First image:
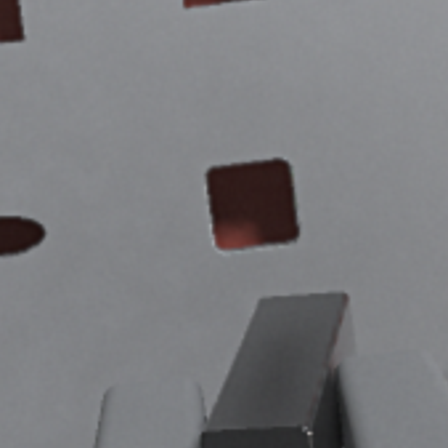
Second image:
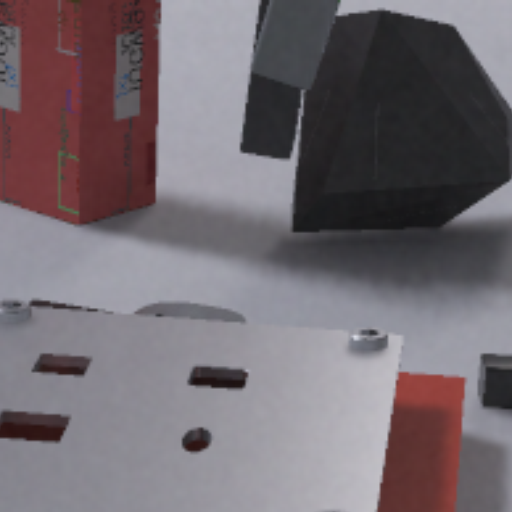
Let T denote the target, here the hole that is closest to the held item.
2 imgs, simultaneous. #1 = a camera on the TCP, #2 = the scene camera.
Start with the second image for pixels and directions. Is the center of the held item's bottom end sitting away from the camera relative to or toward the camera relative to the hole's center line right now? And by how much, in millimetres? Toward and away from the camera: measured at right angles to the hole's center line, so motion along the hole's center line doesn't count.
Away, 1.9 mm
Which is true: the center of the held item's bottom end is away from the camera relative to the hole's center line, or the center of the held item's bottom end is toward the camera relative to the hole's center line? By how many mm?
Away, 1.9 mm
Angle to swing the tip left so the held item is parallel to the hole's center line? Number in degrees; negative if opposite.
-5
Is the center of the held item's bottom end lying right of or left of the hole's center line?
Right
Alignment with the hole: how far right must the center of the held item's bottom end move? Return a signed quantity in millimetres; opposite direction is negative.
-6.0
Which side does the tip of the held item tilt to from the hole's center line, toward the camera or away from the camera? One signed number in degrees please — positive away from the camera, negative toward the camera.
+12
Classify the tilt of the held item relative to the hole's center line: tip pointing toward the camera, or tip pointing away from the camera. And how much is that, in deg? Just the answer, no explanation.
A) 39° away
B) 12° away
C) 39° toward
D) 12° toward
B
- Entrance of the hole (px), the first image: (252, 205)
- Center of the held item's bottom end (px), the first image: (308, 338)
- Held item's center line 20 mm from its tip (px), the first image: (278, 431)
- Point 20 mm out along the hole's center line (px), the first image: (260, 238)
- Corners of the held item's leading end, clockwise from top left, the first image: (256, 297), (348, 290), (361, 380), (268, 386)
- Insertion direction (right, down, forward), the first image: [0.08, -0.03, 1.00]
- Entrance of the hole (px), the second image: (218, 377)
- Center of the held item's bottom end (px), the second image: (267, 145)
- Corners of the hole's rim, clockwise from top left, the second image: (194, 365), (249, 369), (243, 389), (187, 384)
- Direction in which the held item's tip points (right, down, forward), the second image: [-0.11, 0.77, 0.63]
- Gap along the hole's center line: 37.0 mm
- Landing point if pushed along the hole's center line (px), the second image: (256, 374)
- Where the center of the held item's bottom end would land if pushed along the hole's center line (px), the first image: (284, 258)
